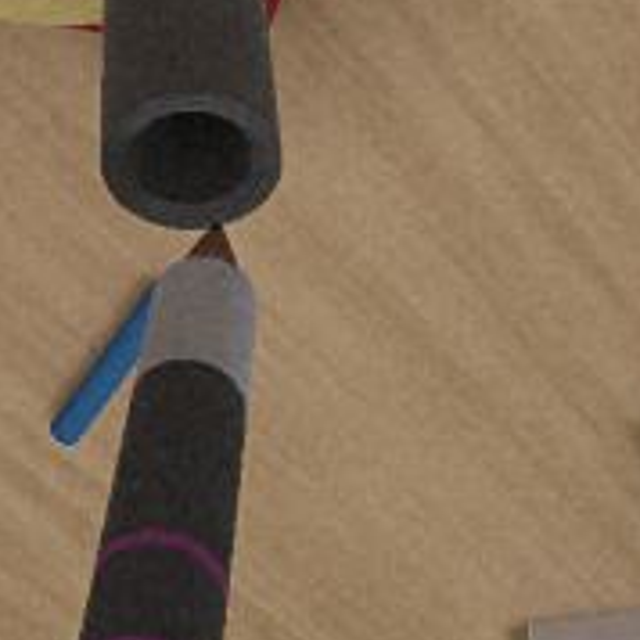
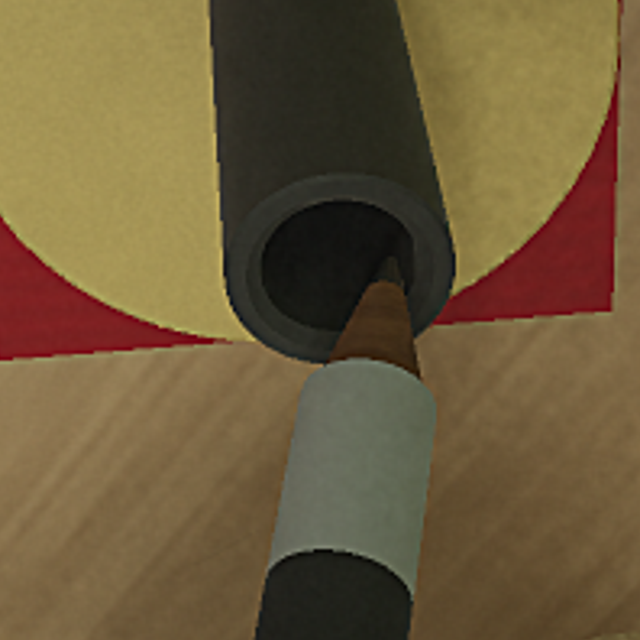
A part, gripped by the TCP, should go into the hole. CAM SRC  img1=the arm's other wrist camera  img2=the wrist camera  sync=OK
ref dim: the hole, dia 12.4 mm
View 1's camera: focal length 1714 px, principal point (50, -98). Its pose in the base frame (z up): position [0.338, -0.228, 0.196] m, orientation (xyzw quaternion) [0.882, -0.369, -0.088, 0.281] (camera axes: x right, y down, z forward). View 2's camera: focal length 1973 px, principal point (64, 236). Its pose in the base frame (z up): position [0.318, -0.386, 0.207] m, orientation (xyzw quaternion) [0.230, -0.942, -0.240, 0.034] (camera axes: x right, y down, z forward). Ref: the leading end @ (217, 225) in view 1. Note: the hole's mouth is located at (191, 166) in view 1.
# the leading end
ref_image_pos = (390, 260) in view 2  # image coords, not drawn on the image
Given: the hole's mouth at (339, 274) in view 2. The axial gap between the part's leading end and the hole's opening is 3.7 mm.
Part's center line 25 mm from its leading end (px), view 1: (194, 368)
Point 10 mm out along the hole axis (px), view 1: (194, 237)
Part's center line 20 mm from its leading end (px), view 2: (358, 464)
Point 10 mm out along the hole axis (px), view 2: (350, 350)
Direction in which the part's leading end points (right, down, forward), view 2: [0.22, -0.69, 0.68]
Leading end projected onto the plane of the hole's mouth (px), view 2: (385, 233)
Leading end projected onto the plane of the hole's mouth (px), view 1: (215, 199)

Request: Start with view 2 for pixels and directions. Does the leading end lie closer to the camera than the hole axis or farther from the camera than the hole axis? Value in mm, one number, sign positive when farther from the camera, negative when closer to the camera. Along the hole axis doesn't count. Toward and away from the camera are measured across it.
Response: -3.1

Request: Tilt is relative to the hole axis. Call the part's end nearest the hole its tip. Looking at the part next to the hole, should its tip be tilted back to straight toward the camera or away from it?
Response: Its tip should be tilted back away from the camera.

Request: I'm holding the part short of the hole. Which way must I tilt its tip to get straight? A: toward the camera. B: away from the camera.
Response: B

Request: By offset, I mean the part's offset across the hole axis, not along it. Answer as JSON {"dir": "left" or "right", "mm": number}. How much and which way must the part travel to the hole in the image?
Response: {"dir": "left", "mm": 4.0}

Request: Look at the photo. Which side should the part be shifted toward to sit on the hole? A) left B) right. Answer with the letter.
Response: A
